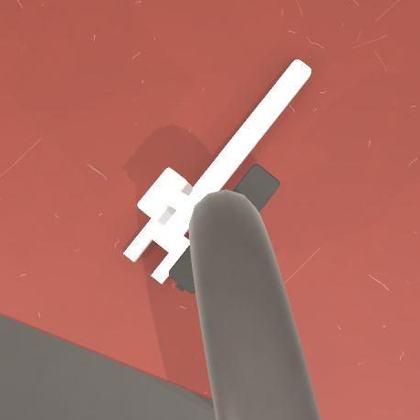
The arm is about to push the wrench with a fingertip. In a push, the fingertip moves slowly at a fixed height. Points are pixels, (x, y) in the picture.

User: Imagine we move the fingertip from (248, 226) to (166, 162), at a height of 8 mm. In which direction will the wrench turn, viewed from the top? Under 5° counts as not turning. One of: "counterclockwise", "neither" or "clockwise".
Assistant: clockwise
